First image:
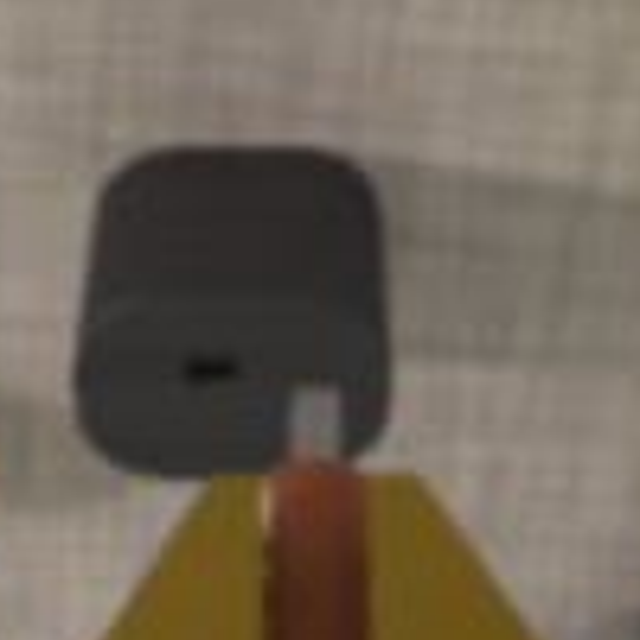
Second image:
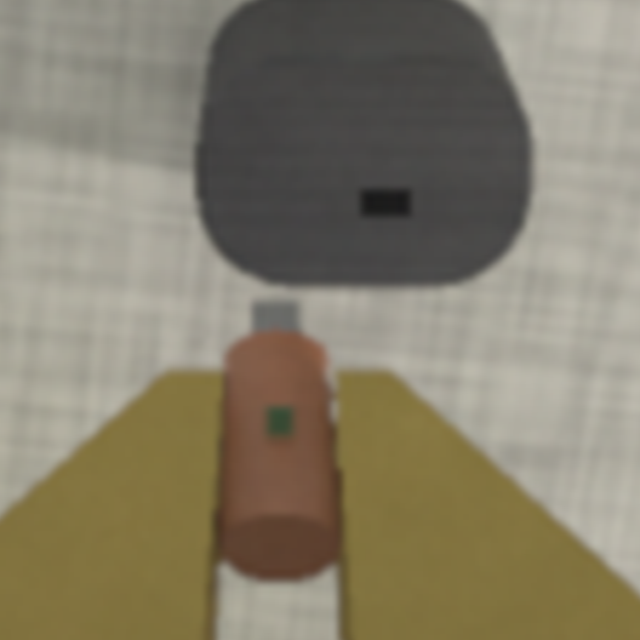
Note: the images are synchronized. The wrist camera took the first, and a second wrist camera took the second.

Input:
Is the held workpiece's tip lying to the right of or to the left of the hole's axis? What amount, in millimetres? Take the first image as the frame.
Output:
9 mm right
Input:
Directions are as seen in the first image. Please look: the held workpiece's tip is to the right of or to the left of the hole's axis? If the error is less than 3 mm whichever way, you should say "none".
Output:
Right
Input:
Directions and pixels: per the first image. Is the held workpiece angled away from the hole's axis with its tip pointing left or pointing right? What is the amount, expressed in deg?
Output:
1° right
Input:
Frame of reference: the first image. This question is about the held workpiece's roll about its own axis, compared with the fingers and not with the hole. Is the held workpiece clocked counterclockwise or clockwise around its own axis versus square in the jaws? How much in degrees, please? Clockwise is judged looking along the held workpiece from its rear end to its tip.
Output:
Hard to tell from this view: somewhere between 13° clockwise and 19° counterclockwise. A closer look or another angle would help.
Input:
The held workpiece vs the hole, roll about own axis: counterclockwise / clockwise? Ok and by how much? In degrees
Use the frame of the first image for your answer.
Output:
Can't tell exactly from this view: somewhere between 24° clockwise and 7° counterclockwise. A closer look or another angle would help.
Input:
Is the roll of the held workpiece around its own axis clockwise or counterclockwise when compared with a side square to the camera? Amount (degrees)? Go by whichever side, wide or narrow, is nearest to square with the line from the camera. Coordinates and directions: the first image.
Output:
Can't tell exactly from this view: somewhere between 8° clockwise and 35° counterclockwise. I'd look again from closer, or from another side.
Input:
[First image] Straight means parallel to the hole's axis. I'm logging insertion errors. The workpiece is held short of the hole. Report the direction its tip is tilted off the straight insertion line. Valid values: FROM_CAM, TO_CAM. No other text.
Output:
TO_CAM
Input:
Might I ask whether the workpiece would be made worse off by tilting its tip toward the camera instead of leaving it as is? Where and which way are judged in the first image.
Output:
Yes
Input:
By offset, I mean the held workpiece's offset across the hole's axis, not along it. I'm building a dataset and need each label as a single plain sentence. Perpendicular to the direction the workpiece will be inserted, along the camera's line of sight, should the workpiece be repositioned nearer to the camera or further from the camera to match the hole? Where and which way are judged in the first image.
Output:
It should be repositioned further from the camera.
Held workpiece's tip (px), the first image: (316, 397)
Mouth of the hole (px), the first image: (211, 370)
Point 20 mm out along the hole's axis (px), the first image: (203, 518)
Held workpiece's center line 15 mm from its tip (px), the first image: (316, 520)
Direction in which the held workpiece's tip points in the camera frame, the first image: [0.00, -0.44, 0.90]
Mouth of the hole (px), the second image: (385, 202)
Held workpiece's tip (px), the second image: (275, 310)
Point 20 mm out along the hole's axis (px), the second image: (399, 292)
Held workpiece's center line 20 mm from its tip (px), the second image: (277, 413)
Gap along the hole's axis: 11 mm
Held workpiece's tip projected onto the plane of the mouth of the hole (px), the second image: (276, 259)
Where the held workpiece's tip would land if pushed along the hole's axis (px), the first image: (314, 319)
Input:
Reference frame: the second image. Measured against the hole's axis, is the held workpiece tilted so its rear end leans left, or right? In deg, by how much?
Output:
1° right
